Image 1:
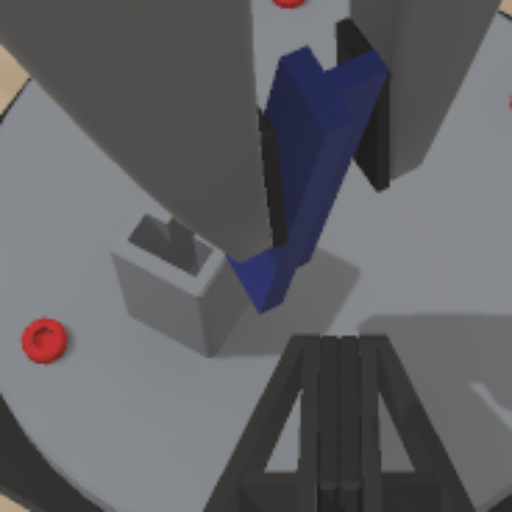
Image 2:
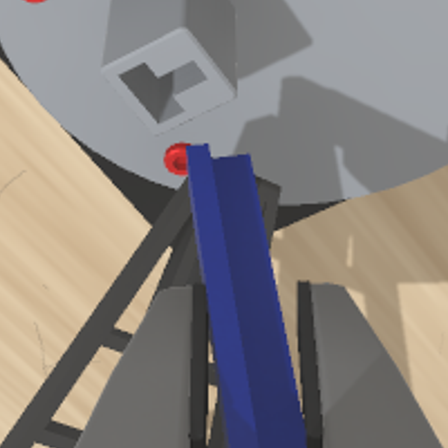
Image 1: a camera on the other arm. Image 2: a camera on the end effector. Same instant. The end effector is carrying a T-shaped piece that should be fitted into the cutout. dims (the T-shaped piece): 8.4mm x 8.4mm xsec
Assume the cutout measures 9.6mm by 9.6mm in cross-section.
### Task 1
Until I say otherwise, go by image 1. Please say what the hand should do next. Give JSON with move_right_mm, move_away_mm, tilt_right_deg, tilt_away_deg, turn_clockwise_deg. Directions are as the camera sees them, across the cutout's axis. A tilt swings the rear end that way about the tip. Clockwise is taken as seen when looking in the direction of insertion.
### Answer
{"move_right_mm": -9.8, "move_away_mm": 8.3, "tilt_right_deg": -9, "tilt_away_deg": 4, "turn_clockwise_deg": -30}
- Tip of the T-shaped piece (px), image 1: [273, 268]
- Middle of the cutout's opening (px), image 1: [182, 226]
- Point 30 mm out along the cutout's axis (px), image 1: [157, 95]
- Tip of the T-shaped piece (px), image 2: [218, 163]
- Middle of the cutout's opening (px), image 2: [169, 85]
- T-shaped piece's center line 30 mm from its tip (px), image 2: [253, 366]
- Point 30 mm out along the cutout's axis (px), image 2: [159, 260]
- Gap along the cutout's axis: 2.6 mm
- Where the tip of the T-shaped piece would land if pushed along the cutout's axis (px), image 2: [218, 149]
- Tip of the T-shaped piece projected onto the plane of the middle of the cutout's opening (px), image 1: [274, 277]
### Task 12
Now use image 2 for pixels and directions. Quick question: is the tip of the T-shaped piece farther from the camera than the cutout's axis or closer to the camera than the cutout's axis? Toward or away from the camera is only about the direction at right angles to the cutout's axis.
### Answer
Farther
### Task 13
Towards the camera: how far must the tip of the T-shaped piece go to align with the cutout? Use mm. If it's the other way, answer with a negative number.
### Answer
10.9
